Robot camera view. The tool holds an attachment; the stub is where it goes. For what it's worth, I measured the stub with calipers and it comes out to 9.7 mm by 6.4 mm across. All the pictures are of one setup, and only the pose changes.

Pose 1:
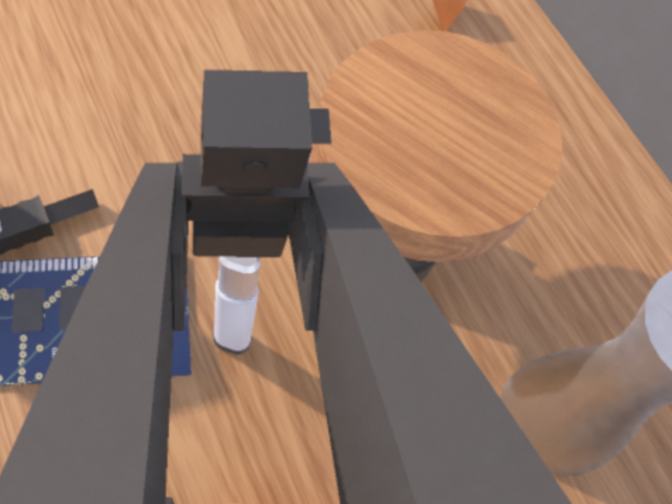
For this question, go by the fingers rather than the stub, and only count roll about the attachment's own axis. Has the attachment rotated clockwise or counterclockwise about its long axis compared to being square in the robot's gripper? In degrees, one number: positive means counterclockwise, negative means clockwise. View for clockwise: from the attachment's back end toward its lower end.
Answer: 0
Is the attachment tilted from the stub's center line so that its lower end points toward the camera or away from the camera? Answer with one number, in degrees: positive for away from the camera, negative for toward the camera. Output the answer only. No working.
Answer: 0
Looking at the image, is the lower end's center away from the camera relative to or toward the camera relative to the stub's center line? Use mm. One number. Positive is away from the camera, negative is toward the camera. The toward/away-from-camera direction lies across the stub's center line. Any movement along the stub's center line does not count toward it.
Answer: 0.2
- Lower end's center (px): (236, 223)
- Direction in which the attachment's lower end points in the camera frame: [-0.04, 0.42, 0.91]

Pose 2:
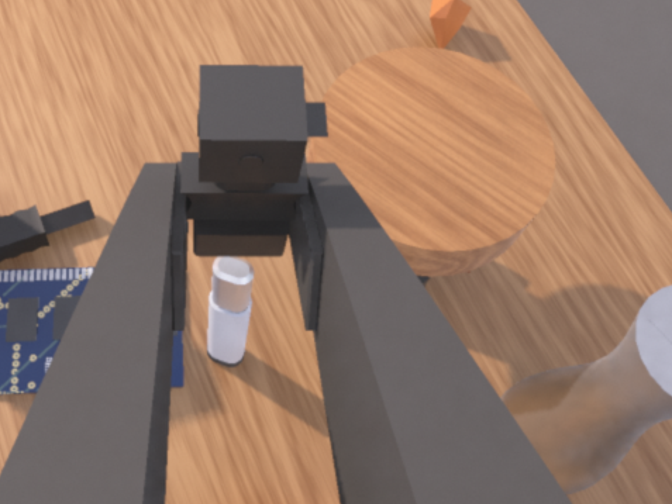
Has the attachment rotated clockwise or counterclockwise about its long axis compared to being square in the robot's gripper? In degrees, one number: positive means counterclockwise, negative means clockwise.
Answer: 0
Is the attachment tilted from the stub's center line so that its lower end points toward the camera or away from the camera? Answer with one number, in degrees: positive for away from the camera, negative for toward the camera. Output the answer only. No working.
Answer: 0
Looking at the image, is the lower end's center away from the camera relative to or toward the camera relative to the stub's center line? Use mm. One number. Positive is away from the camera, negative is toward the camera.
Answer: 2.0
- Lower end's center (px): (237, 223)
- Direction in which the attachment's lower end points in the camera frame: [-0.02, 0.45, 0.89]

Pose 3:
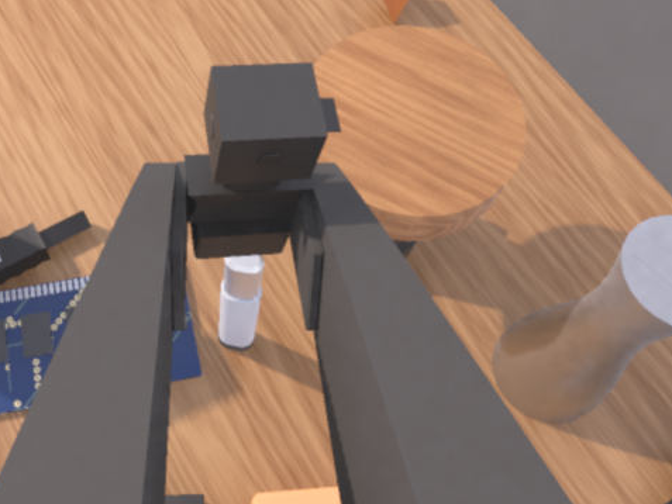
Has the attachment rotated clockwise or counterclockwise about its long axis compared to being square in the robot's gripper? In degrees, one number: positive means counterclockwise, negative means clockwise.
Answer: 7
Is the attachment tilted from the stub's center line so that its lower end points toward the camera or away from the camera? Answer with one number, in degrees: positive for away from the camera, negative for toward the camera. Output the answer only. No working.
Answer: -2
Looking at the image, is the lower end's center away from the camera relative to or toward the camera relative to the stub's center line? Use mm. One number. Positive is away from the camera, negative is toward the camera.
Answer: -4.0
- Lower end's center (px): (234, 223)
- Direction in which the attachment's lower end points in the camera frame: [-0.09, 0.45, 0.89]

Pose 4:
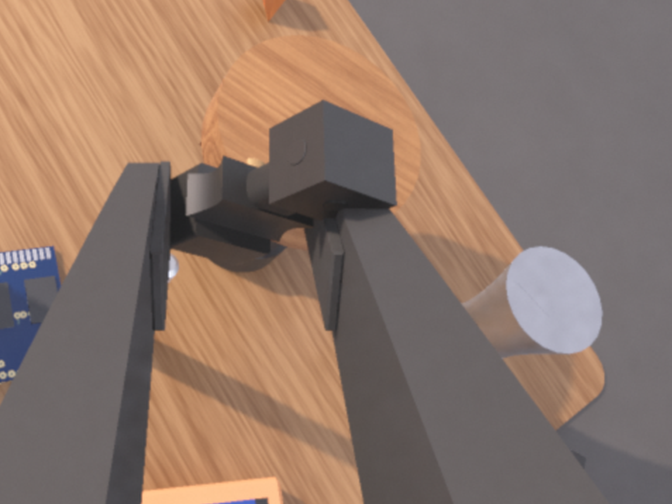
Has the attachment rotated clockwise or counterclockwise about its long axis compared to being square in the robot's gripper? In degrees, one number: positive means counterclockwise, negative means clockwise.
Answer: -2
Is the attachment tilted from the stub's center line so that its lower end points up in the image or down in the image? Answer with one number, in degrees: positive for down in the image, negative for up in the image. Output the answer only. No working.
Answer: -3
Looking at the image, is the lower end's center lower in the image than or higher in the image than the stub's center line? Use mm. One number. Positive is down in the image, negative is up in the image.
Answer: -0.5
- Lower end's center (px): (203, 222)
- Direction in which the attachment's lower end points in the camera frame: [-0.59, 0.27, 0.76]

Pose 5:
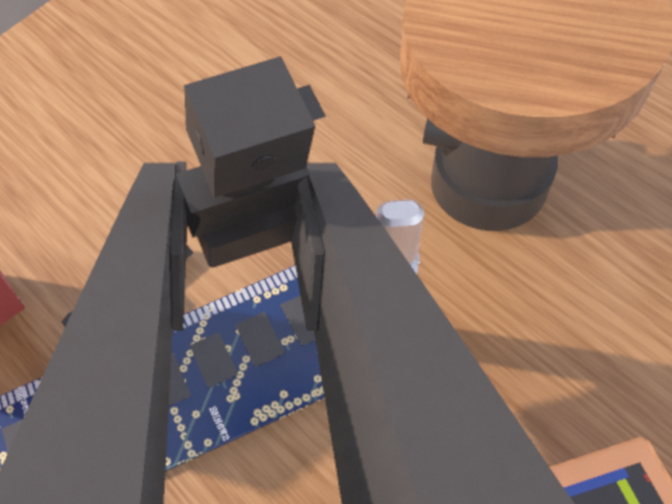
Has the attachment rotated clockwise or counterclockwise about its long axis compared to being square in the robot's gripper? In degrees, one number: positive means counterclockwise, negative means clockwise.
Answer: 20
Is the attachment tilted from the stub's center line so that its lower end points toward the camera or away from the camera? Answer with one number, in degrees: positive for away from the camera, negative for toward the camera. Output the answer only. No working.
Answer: 5
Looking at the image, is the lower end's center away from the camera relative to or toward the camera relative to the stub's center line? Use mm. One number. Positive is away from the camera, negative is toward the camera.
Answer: -2.6
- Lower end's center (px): (238, 223)
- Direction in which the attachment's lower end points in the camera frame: [0.00, 0.43, 0.90]

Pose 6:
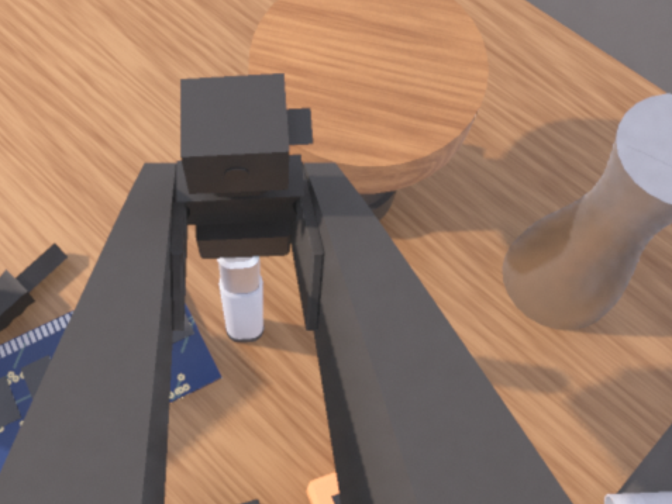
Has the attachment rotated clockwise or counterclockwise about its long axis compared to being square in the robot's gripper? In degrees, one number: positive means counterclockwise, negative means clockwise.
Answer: 1
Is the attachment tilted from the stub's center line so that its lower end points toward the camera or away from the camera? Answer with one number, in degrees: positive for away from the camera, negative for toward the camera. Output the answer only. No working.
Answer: 0
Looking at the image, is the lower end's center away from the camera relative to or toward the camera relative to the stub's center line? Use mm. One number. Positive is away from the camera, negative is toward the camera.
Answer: 0.1
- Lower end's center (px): (243, 223)
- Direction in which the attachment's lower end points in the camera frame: [0.08, 0.40, 0.91]

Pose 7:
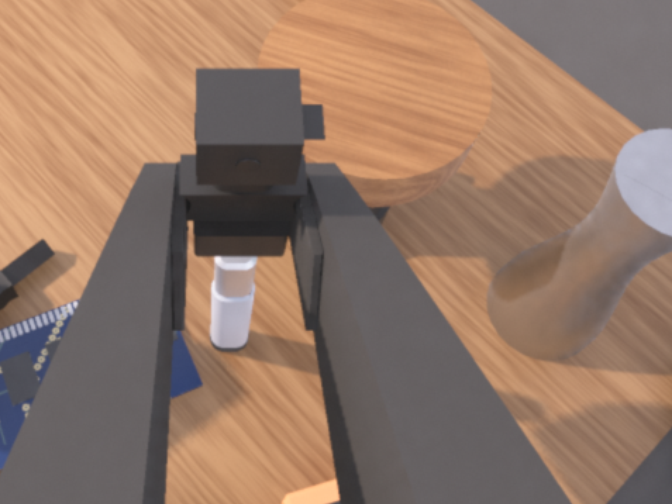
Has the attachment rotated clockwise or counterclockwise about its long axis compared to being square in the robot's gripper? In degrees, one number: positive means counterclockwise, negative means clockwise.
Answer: 0
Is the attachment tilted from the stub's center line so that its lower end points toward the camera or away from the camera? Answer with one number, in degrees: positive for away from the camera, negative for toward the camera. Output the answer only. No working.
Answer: 0
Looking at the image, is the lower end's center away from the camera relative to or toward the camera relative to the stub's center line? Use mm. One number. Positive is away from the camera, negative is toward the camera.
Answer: 0.0
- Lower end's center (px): (238, 223)
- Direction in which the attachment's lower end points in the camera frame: [0.00, 0.43, 0.90]

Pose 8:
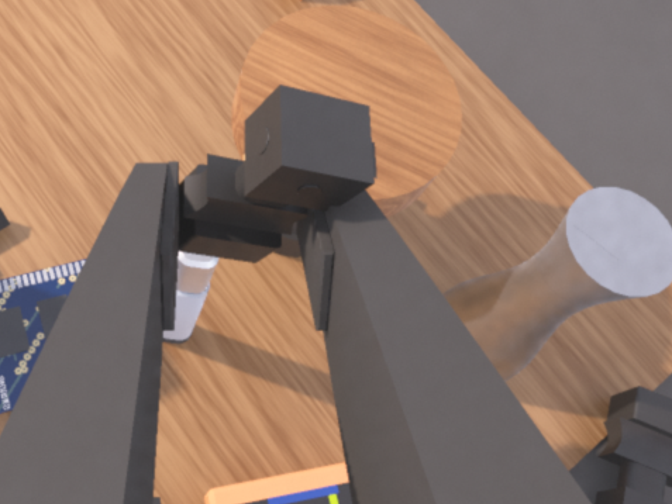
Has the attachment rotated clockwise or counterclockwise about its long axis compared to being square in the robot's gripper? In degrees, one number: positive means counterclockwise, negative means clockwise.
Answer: -1
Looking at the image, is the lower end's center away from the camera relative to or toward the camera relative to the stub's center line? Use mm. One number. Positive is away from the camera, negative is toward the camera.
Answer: -0.5
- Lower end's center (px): (218, 223)
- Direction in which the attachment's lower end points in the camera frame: [-0.39, 0.33, 0.86]
